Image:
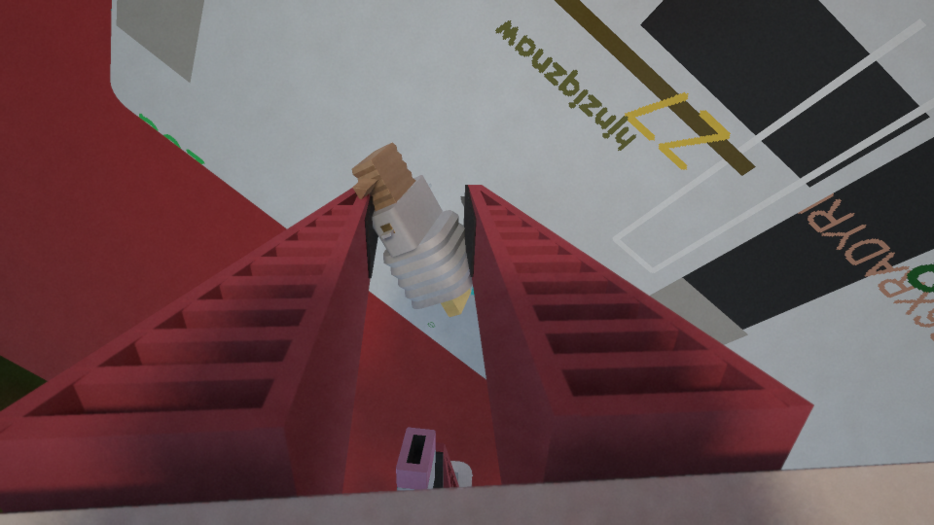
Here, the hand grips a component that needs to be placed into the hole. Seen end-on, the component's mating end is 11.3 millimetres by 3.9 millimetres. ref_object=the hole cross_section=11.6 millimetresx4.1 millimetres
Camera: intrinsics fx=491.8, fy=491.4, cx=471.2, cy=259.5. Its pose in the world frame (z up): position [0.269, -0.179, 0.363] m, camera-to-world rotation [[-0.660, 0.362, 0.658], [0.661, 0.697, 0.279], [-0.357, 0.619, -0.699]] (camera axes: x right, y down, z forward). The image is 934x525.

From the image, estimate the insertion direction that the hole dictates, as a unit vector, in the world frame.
[0.66, 0.72, 0.22]
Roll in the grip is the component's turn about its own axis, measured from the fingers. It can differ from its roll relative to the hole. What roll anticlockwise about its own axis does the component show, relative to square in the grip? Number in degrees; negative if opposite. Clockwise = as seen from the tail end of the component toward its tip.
-22.7
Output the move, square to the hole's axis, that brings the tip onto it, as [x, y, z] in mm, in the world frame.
[7.9, -9.1, 5.6]
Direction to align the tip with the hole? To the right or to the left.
Left
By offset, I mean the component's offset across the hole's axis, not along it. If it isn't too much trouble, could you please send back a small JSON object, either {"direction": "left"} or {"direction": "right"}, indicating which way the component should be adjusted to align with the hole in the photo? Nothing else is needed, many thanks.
{"direction": "left"}
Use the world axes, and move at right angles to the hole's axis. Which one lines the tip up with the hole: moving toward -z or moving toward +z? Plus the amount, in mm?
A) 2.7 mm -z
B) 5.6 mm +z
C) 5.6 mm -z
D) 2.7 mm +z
B
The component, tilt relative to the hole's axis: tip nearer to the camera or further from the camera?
Nearer
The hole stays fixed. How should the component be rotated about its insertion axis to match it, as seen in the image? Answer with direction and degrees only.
counterclockwise 10.1 degrees
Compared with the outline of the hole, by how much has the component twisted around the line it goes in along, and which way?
Clockwise, 10.1°.
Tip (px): (460, 304)
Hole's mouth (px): (416, 448)
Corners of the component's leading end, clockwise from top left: (460, 295), (470, 292), (461, 314), (449, 317)
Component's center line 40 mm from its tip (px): (389, 182)
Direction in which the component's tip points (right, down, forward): [0.45, 0.81, 0.37]
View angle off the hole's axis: 40.2°
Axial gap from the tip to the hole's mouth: 59.2 mm
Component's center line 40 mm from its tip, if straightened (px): (465, 170)
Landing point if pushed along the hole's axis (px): (455, 447)
